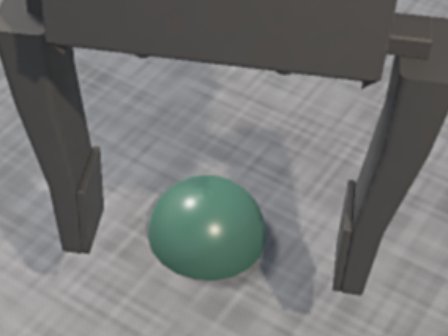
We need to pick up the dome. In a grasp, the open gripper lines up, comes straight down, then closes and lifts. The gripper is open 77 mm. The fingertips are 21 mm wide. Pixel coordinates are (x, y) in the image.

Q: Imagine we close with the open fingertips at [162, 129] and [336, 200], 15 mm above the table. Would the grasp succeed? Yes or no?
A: No
